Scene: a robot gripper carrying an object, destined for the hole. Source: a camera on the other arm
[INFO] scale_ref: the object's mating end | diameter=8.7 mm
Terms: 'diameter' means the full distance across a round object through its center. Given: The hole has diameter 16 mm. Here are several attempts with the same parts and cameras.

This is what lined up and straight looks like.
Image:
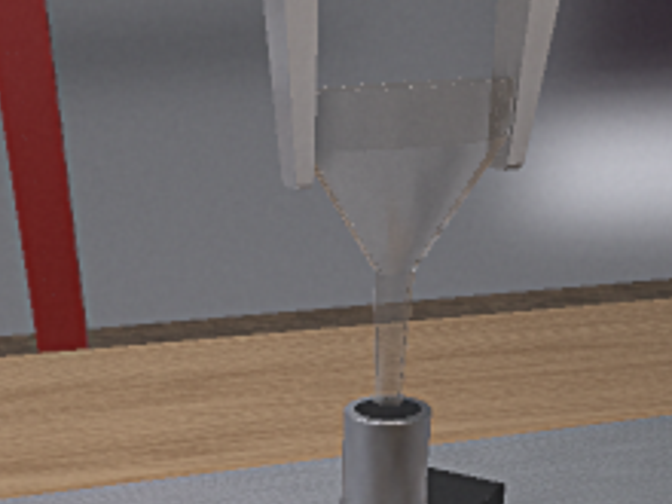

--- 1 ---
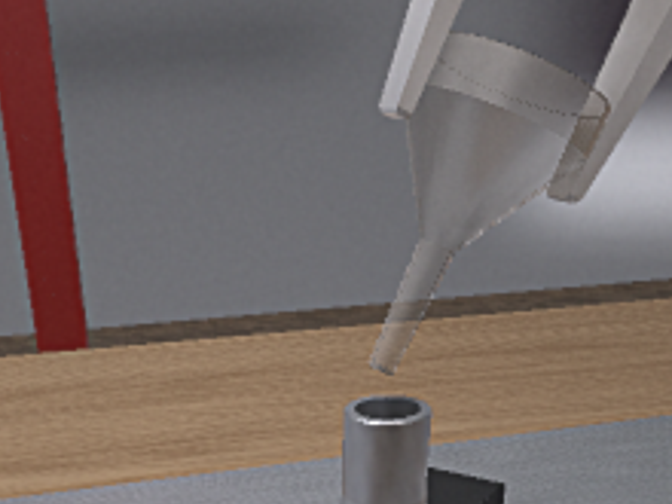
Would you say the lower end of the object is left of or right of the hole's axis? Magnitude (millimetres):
2.1 mm left
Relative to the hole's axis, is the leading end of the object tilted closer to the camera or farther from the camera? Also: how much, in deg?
11° closer
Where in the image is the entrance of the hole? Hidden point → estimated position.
(387, 408)

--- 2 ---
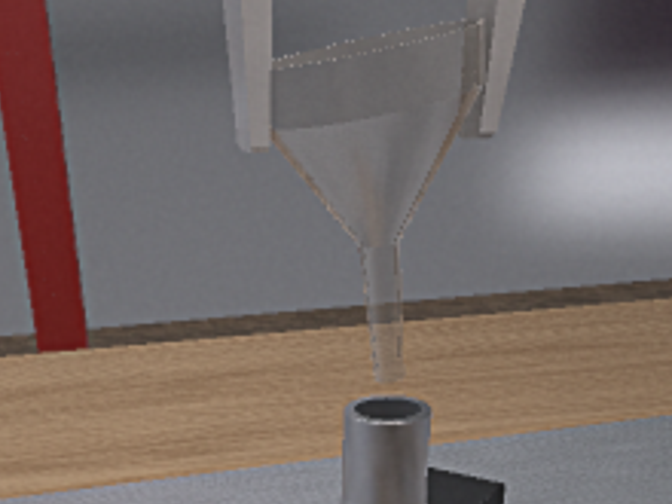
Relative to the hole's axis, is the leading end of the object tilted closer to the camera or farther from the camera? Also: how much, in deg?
4° farther
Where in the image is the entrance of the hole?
(387, 408)

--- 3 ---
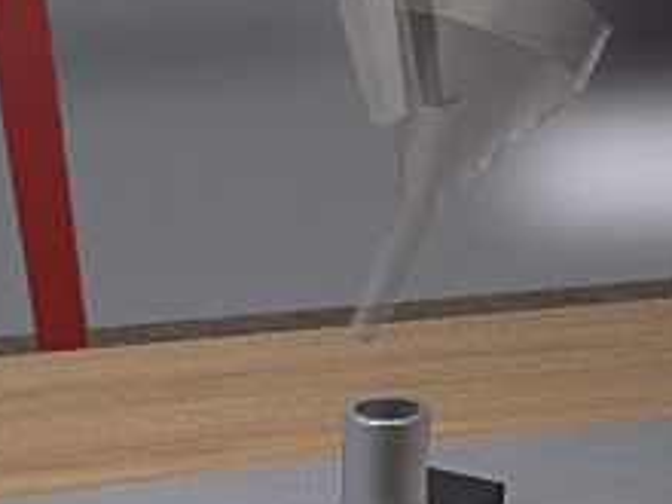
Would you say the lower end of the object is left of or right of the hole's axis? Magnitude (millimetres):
6.6 mm left
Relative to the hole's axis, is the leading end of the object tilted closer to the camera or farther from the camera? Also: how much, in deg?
10° closer
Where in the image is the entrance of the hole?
(387, 408)

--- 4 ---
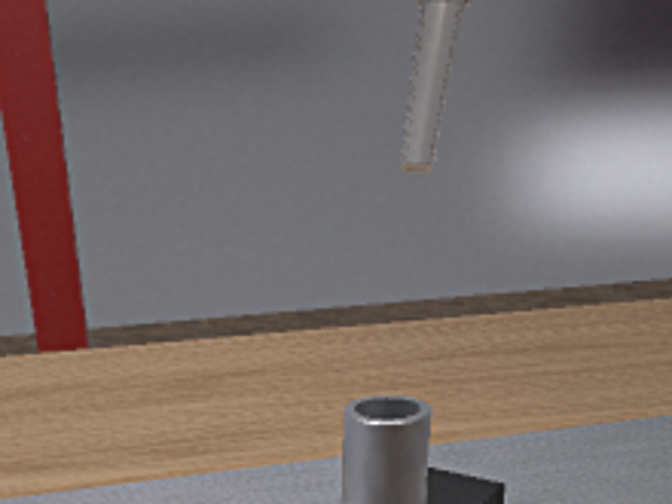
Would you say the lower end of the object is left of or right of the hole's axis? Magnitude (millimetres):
3.5 mm right
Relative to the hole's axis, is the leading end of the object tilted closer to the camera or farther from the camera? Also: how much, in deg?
19° closer
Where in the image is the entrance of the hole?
(387, 408)
